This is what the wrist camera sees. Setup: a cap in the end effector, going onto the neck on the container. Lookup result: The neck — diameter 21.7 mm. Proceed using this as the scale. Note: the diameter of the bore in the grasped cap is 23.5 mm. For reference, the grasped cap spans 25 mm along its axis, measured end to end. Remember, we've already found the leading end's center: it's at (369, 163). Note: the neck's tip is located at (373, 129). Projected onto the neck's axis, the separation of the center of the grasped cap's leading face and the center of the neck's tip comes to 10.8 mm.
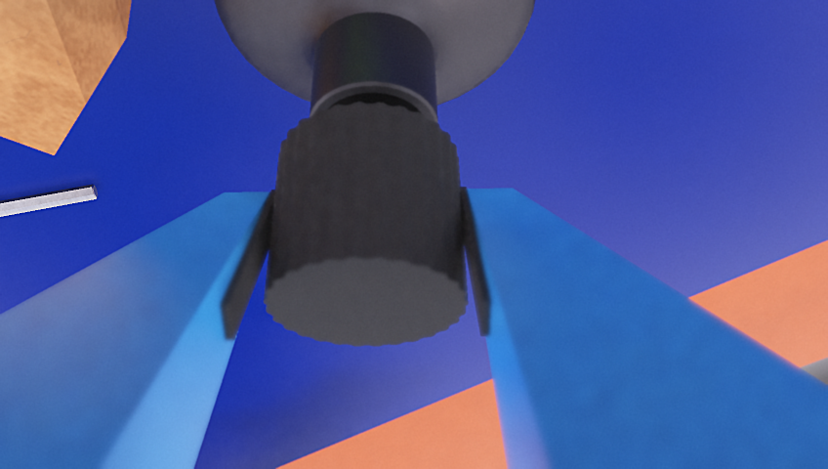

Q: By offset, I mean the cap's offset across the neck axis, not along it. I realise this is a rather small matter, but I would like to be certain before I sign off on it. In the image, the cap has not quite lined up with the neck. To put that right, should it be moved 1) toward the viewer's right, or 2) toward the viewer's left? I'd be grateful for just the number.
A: 1

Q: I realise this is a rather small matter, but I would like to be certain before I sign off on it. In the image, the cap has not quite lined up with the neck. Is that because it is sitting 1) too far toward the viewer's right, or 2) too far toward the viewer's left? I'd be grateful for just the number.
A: 2

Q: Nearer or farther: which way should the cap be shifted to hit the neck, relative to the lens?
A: Farther

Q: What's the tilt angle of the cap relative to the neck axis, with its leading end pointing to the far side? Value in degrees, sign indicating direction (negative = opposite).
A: 0.0
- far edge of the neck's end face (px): (373, 166)
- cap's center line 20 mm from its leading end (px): (367, 277)
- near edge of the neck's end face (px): (374, 85)
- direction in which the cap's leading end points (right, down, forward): [-0.02, -0.85, 0.52]
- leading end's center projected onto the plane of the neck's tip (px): (370, 109)
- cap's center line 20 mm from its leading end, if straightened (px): (367, 277)
